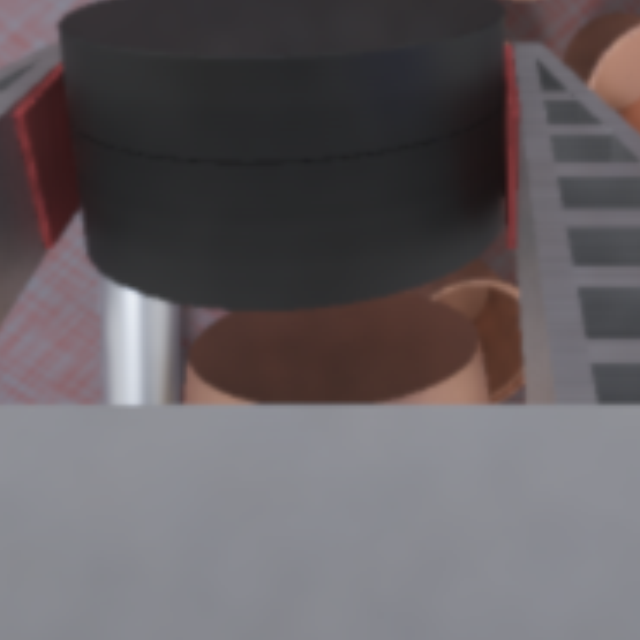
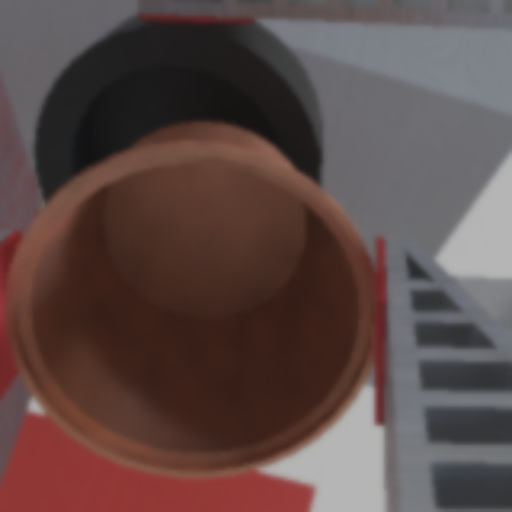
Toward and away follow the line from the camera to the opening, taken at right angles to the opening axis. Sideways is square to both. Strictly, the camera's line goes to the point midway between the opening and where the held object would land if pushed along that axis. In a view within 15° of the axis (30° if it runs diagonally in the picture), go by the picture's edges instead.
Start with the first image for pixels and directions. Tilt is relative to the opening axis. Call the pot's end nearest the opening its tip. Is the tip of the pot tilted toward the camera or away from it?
away
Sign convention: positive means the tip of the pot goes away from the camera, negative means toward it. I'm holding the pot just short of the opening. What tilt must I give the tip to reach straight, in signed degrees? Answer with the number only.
-6
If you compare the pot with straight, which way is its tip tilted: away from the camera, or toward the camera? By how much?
Away from the camera, 6 degrees
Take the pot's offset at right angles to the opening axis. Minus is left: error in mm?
3.3 mm
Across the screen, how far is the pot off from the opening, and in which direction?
3.3 mm to the right
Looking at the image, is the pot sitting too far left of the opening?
No
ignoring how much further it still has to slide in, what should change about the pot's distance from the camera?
make it farther
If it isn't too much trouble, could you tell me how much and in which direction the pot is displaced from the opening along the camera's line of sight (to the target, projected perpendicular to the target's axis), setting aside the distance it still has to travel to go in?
6.5 mm toward the camera
